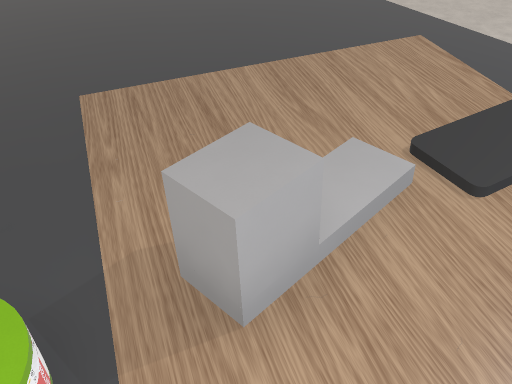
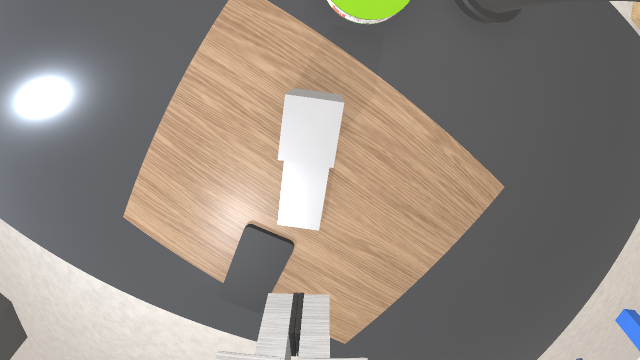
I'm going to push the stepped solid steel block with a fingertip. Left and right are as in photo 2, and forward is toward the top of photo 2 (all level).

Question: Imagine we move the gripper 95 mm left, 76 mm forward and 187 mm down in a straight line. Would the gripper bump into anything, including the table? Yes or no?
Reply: No
